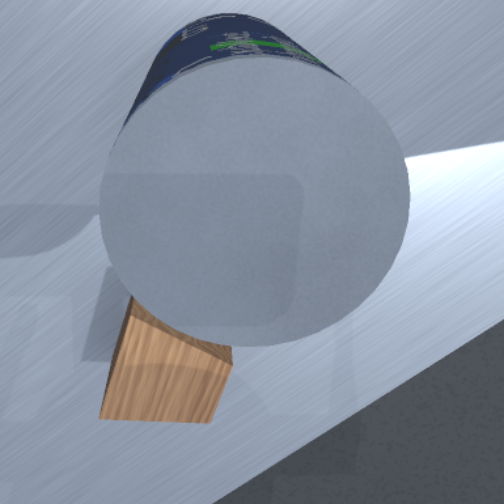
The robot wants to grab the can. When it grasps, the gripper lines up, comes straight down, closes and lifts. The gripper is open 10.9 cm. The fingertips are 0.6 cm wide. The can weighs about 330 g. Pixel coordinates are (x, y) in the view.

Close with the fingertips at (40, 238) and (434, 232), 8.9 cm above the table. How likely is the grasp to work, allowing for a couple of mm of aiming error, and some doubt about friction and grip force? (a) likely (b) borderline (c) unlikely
b
